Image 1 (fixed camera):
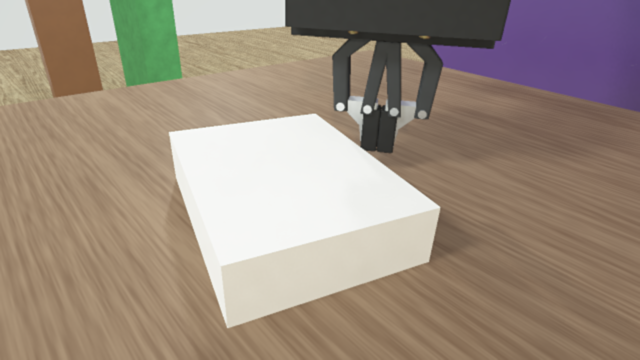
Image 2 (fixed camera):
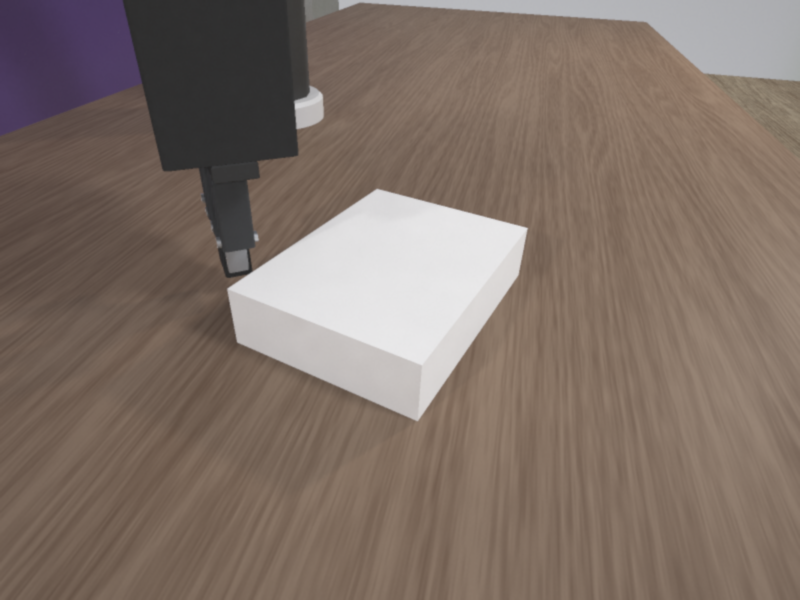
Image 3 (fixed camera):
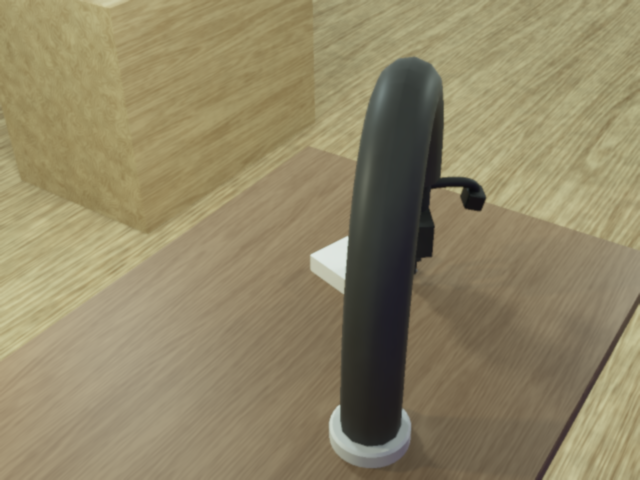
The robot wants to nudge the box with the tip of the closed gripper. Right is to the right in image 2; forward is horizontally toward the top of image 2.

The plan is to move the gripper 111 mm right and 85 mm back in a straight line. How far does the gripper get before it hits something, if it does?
About 7 mm
